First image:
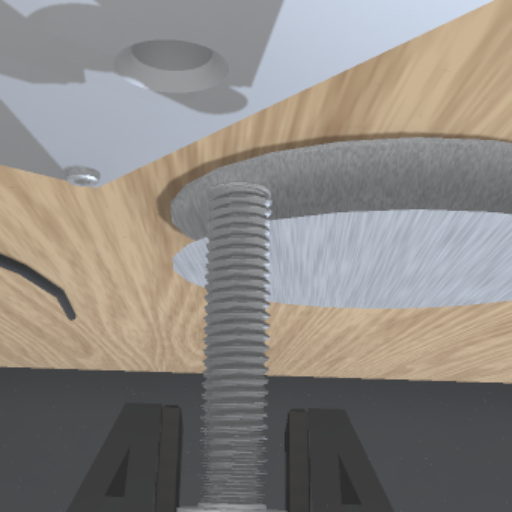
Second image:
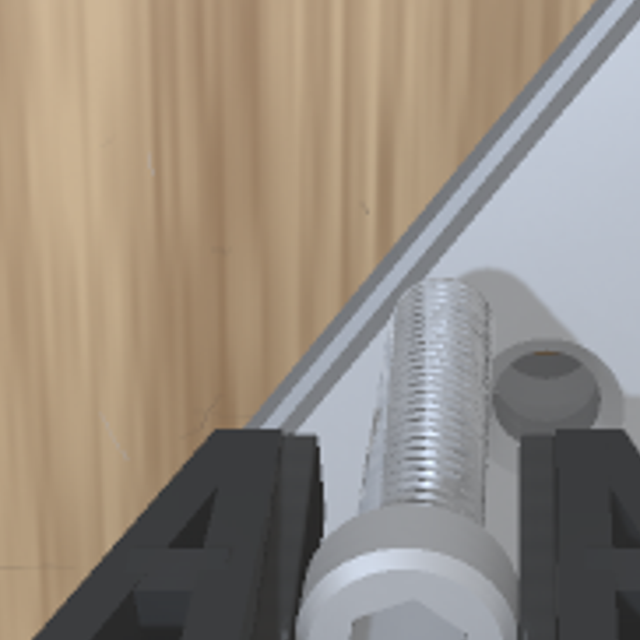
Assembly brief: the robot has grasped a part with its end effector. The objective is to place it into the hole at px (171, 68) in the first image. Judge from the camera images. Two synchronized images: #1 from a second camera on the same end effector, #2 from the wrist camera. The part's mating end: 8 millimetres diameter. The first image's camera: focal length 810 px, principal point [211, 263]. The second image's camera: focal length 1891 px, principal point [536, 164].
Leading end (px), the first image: [239, 191]
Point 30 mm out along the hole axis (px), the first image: [159, 334]
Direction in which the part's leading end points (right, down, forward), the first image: [0.03, -0.96, 0.26]
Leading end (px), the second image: [442, 322]
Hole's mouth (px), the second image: [546, 410]
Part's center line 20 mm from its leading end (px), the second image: [428, 450]
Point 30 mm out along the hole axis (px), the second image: [549, 599]
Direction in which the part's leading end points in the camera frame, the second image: [0.00, -0.34, 0.94]
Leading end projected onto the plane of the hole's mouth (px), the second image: [448, 273]
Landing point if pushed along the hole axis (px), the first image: [241, 113]
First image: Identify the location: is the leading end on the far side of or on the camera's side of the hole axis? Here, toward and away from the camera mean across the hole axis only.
Far side
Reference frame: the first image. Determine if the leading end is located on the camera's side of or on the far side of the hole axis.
Far side
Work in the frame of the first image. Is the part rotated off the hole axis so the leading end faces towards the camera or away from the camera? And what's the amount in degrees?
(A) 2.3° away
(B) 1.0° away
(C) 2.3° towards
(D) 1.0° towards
A
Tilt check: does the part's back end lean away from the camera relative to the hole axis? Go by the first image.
No
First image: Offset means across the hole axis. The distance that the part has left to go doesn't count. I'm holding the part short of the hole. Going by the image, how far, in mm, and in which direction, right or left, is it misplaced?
9 mm, right
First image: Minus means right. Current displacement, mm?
-9 mm
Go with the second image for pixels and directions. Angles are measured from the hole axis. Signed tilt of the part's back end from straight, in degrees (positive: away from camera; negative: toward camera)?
+2.3°
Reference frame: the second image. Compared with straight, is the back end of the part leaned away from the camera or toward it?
Away from the camera
